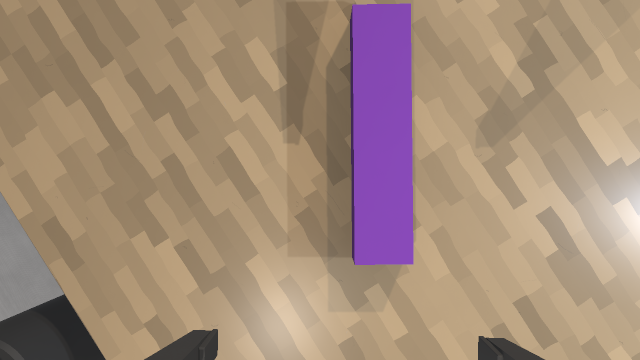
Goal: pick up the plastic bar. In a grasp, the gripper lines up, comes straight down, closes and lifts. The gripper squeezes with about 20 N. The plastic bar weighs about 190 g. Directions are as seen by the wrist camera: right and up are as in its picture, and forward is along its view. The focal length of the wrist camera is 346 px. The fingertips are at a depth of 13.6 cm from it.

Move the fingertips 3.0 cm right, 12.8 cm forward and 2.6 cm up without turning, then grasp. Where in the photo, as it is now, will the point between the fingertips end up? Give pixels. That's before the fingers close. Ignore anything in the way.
(373, 231)

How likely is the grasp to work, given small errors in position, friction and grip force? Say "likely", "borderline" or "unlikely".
likely

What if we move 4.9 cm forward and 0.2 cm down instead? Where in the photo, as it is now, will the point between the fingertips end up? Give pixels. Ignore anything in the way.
(340, 306)

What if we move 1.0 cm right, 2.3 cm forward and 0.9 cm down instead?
(364, 341)
